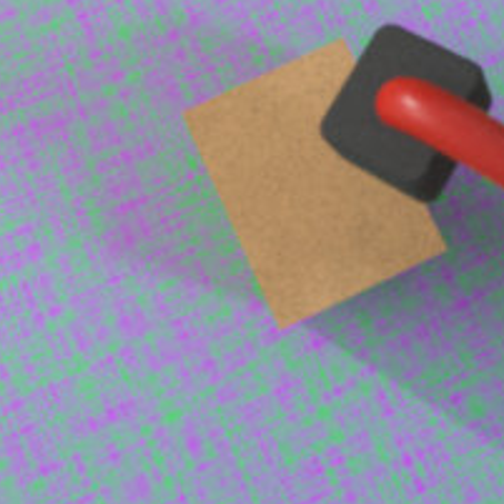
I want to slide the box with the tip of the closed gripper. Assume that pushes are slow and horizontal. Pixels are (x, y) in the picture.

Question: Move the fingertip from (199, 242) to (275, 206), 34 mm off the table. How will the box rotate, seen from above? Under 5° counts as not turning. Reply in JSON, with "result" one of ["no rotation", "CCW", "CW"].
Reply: {"result": "no rotation"}
